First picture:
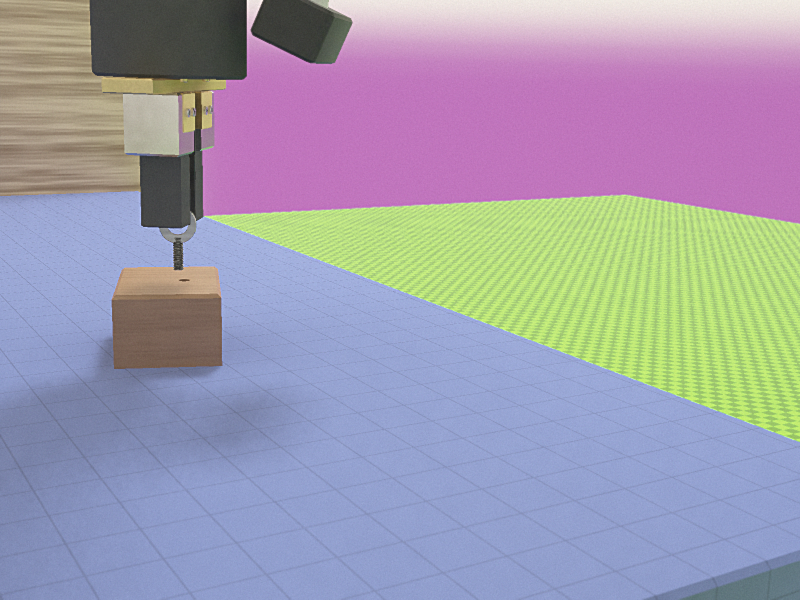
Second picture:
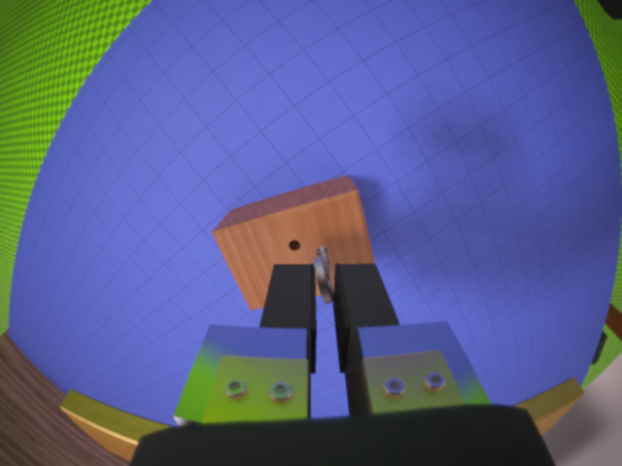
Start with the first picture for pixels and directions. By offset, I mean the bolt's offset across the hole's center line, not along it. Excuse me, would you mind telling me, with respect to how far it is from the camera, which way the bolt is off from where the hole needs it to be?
Too near the camera
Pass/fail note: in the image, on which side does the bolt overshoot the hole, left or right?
Left
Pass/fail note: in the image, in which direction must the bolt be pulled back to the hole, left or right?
Right
